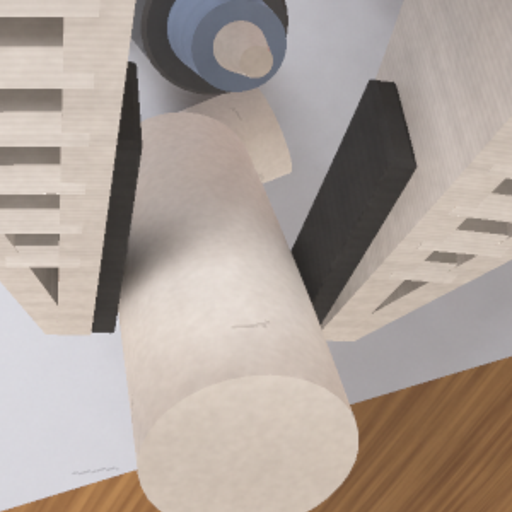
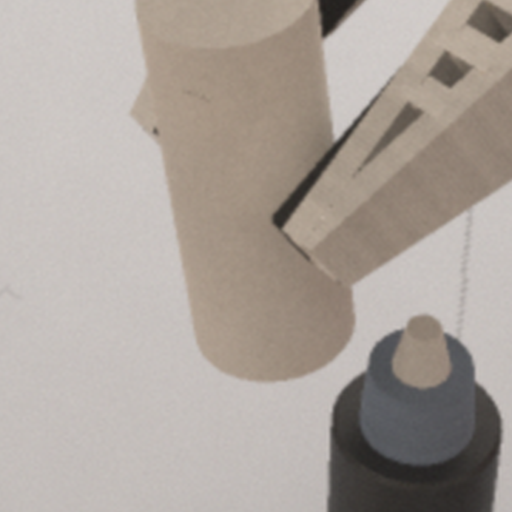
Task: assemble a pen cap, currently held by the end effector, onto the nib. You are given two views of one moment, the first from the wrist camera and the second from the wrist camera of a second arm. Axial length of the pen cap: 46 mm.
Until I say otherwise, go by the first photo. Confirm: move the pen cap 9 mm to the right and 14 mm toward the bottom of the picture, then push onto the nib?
Not yet. That move goes the wrong way. Tilt the pen cap's tail end 6° to the right and 4° toward the top of the picture, pivoting on its leading end. Shift the pen cap 9 mm to the right and 14 mm toward the top of the picture. Then slide it straight on.
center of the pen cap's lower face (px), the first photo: (177, 179)
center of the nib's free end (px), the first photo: (256, 61)
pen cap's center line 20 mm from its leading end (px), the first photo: (203, 274)
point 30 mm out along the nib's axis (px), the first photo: (364, 167)
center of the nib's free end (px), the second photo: (424, 327)
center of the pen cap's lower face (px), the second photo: (275, 325)
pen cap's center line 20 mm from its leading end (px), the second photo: (254, 190)
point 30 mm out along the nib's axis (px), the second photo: (440, 127)
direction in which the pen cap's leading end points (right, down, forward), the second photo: [0.14, 0.78, 0.62]
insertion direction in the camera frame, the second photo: [0.02, 0.75, 0.66]
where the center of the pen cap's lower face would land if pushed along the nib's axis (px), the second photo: (274, 338)
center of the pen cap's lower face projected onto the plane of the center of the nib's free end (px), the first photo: (173, 172)
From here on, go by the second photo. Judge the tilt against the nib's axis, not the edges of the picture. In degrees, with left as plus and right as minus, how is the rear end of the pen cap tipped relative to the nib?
+7°
